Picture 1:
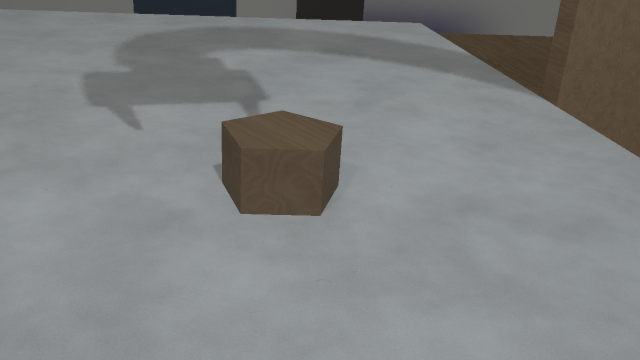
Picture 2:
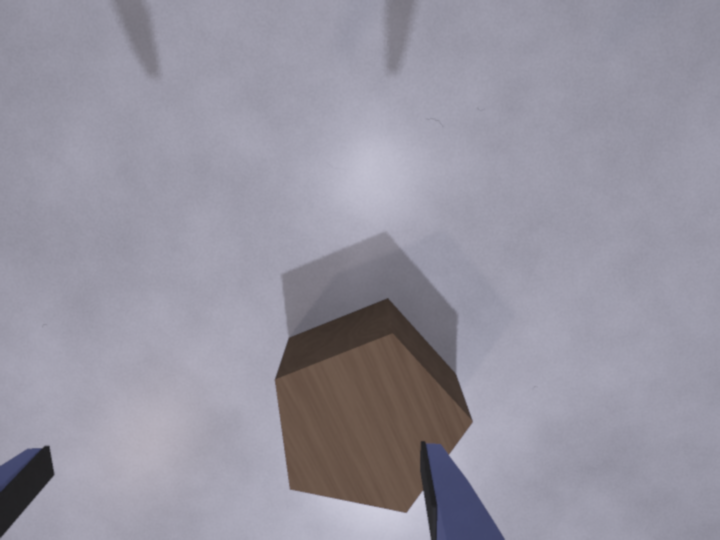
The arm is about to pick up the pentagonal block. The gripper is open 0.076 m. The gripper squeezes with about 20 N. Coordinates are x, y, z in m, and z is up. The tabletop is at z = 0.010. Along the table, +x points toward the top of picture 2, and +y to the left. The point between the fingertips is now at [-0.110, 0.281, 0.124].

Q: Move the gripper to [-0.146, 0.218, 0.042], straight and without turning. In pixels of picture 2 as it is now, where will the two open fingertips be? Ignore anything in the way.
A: [358, 414] and [570, 412]

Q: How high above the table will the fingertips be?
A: 0.032 m

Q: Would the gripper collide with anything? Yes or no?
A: Yes

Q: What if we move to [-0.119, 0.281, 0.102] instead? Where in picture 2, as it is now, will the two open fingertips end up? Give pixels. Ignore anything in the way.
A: [103, 439] and [410, 436]

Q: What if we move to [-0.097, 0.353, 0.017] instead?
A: [4, 264] and [204, 261]

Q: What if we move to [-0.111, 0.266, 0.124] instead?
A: [123, 461] and [491, 457]

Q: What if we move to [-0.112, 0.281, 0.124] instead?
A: [53, 466] and [419, 462]
